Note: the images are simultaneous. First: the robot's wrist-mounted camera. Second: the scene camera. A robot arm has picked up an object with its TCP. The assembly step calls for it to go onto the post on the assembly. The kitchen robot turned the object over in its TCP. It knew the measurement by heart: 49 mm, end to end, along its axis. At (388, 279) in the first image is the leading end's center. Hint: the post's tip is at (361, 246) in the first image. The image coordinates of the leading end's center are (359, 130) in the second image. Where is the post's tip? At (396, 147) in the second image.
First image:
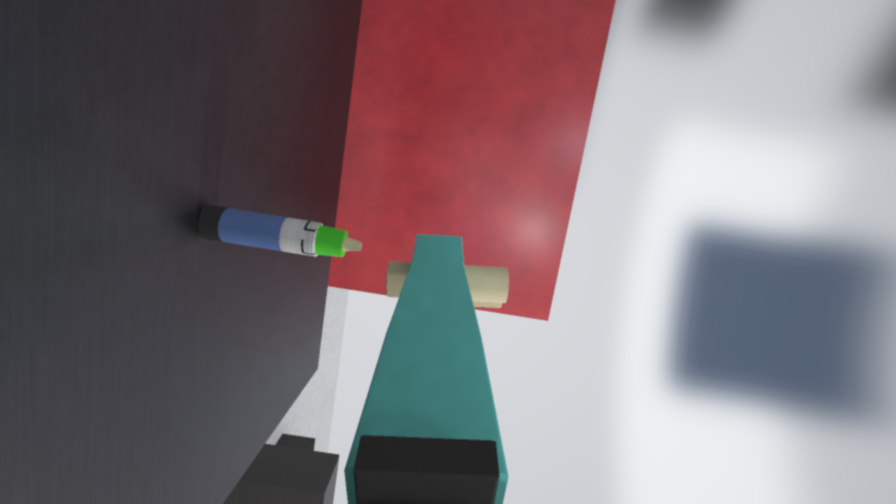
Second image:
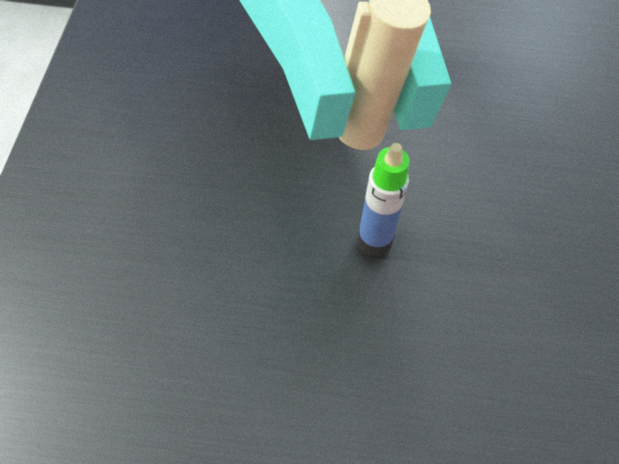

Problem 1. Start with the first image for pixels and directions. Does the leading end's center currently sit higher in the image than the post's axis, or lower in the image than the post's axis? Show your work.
Leading end at (388, 279), post at (361, 246)
Gap along the axis ≈ 12.0 mm
Pushed straight on, it lands at (359, 274)
Its miss has a component of 27.9 px toward the bottom of the picture
Scale that way ≈ 2.47 px/mm
Offset = 27.9 / 2.47 = 11.3 mm
Answer: lower
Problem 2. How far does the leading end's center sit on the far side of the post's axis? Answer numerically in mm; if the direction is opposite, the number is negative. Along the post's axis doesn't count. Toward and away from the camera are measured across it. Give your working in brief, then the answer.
The first image: leading end at (388, 279), post at (361, 246)
The second image: leading end at (359, 130), post at (396, 147)
Let g be the gap along the axis, d the offset away from the first image's camera, and s the offset downward in the first image
s ≈ 11.3 mm
In the first image it looks 13.1 mm out along the axis: 0.98 g + 0.18 d - 0.01 s = 13.1
In the second image it looks 2.6 mm out along the axis: 0.63 g - 0.78 d + 0.07 s = 2.6
Solving: g = 12.1 mm, d = 7.5 mm
Answer: +7.5
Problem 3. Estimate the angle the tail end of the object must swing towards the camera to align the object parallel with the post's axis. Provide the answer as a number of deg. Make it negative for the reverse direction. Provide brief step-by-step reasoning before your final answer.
If it were straight, the object would be seen about 84° from end-on
It's seen about 83° from end-on
Its tail end leans 84 - 83 = 1° nearer to the camera, so its leading end points further from the camera
Answer: -1
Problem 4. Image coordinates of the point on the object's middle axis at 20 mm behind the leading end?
(436, 281)
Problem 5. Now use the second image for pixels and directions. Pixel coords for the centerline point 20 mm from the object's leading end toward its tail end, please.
(374, 85)
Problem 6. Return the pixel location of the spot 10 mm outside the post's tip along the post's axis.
(401, 127)
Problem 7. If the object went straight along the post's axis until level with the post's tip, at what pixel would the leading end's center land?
(356, 154)
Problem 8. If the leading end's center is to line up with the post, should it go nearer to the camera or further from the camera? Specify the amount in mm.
5.8 mm further
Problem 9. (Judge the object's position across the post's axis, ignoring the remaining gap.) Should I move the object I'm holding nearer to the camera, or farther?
I should move it farther.
